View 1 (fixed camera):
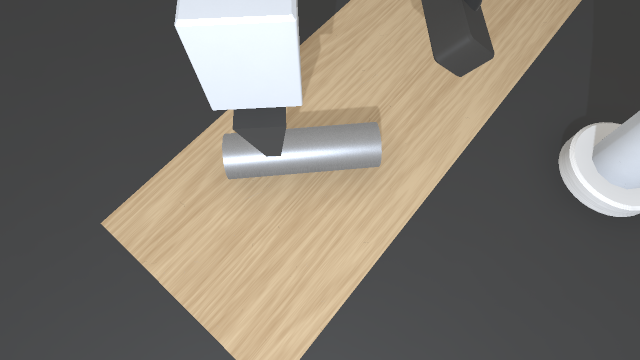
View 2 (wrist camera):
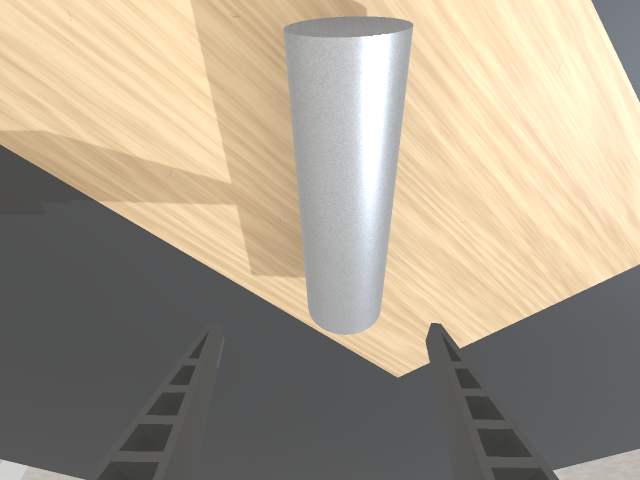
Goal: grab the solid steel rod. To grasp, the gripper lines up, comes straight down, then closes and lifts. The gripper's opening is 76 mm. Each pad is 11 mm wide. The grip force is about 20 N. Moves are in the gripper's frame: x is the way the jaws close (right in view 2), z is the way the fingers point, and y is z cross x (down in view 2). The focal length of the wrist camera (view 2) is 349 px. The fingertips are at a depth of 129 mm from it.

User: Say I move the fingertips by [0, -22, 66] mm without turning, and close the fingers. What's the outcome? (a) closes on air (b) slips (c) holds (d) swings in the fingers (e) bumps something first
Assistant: c
